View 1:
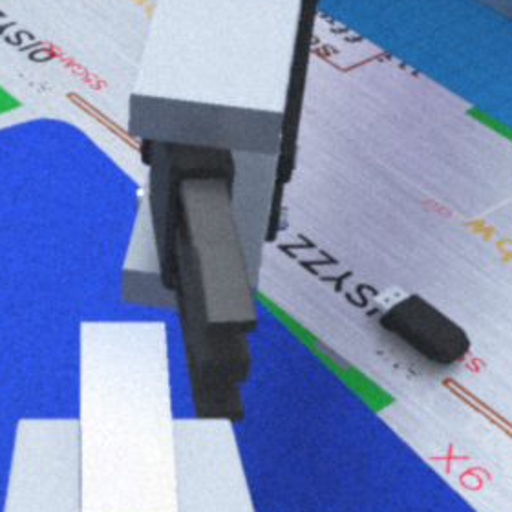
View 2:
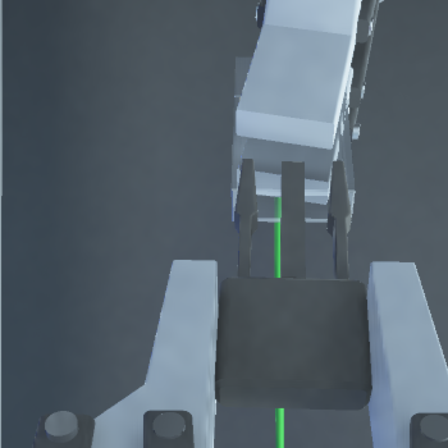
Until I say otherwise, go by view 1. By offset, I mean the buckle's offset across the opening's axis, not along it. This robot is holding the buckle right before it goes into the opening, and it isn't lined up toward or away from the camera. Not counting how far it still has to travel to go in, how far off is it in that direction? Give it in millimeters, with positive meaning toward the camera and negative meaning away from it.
-2.1 mm
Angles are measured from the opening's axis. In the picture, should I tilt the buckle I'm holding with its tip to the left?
Yes
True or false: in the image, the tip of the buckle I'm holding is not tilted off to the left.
True
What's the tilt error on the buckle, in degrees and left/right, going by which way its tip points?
4° right
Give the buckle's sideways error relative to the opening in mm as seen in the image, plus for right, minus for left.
+14.5 mm
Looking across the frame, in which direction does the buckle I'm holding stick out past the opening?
To the right.
